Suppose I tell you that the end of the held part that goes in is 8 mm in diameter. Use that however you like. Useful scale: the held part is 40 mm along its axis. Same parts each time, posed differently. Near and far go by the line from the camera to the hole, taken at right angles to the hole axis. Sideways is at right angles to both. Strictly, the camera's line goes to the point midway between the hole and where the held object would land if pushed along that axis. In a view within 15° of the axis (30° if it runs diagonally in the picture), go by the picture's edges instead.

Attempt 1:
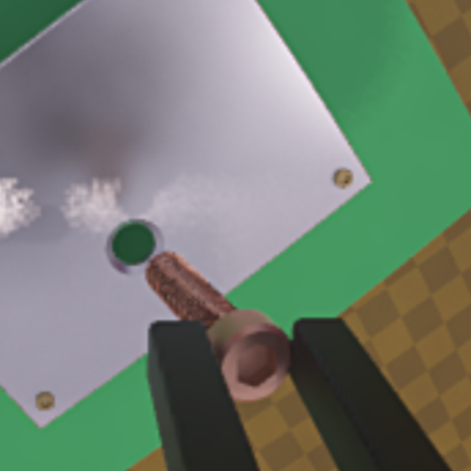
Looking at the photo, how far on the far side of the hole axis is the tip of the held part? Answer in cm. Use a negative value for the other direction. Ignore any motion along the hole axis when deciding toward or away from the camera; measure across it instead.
-0.4
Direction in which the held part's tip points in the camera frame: [-0.21, -0.26, 0.94]
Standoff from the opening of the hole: 2.8 cm

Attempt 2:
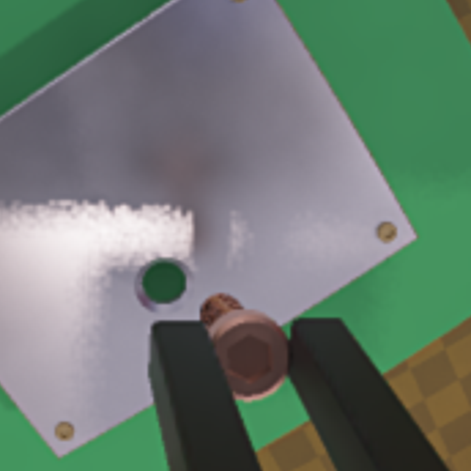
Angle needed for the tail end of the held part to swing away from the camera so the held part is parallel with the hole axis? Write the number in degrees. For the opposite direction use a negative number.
12.4
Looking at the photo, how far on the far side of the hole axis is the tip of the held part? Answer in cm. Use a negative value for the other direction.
0.0
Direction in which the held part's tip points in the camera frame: [0.08, -0.03, 1.00]
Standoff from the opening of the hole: 2.2 cm

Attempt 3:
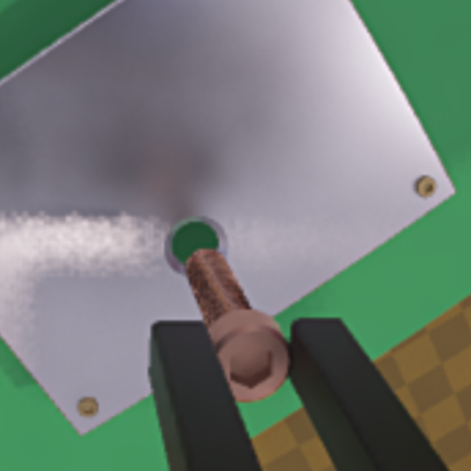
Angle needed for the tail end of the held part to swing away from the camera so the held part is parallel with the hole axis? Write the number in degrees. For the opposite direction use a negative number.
0.0
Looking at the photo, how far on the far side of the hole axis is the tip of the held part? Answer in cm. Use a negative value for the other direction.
0.0
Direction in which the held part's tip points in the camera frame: [0.00, -0.27, 0.96]
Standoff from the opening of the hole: 1.2 cm
